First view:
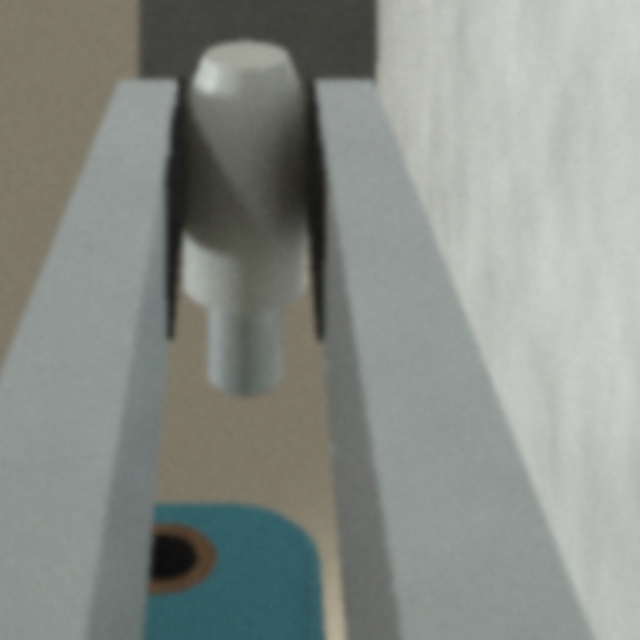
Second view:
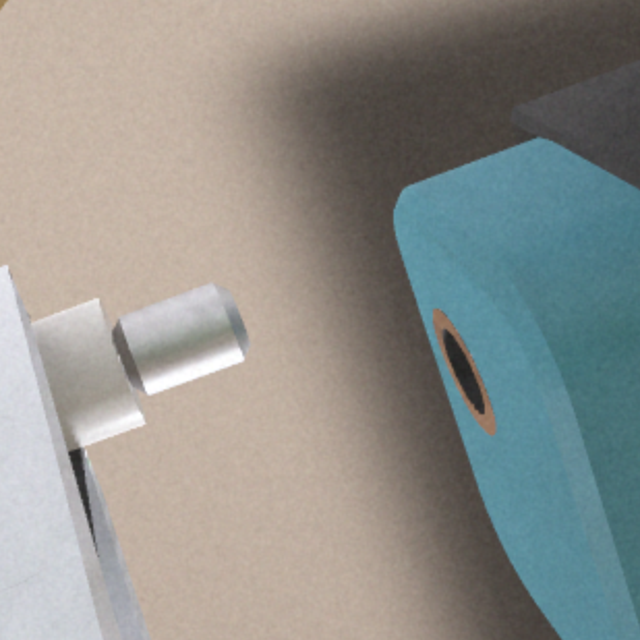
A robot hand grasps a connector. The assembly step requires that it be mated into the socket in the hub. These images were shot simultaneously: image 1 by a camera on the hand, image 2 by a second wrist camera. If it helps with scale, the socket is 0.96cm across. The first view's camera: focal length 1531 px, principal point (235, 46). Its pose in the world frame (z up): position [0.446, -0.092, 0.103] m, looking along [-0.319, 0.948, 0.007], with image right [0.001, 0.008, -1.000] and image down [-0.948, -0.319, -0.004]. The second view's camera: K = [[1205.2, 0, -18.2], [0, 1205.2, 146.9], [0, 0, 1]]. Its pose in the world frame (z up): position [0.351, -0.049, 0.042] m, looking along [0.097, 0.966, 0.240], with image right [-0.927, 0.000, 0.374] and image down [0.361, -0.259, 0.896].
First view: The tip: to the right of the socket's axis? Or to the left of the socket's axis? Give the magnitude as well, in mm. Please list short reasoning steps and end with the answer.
Tip at (245, 383), socket at (160, 557)
Gap along the axis ≈ 19.5 mm
Pushed straight in, it lands at (244, 515)
Its miss has a component of 84.4 px to the right
Scale that way ≈ 7.85 px/mm
Offset = 84.4 / 7.85 = 10.8 mm
Answer: right, 10.8 mm
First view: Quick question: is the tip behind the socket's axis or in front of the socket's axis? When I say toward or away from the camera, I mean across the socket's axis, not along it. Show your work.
The first view: tip at (245, 383), socket at (160, 557)
The second view: tip at (239, 316), socket at (463, 371)
Let g be the gap along the axis, d the offset away from the first view's camera, and s the offset to the right in the first view
s ≈ 10.8 mm
In the first view it looks 20.4 mm out along the axis: 0.8 g + 0.6 d - 0.02 s = 20.4
In the second view it looks 19.5 mm out along the axis: 0.98 g + 0.16 d - 0.09 s = 19.5
Solving: g = 19.5 mm, d = 8.3 mm
Answer: behind
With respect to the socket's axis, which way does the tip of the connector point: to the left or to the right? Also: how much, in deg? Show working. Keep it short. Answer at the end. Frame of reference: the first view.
Tip at (245, 383)
30 mm back along its center line: (245, 164)
If it were straight, that would be at (245, 164)
The difference has a component of 0.0 px to the right
At about 8.34 px/mm, that's 0.0 / 8.34 = 0.0 mm
Its back end leans asin(0.0 / 30) = 0° that way
Answer: 0°
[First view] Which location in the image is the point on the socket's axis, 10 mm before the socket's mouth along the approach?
(159, 488)
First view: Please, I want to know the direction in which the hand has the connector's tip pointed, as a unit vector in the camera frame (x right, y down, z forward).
[0.00, 0.95, 0.32]
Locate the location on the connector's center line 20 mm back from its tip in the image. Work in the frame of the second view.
(72, 378)
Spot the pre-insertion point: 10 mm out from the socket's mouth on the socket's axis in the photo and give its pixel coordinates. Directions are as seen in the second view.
(372, 403)
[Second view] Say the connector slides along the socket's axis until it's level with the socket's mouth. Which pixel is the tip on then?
(406, 255)
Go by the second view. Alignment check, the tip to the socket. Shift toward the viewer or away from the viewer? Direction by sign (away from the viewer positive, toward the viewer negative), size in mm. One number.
-2.7
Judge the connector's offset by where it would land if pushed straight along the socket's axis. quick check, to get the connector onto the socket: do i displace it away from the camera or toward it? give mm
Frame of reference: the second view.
toward the camera, 2.7 mm
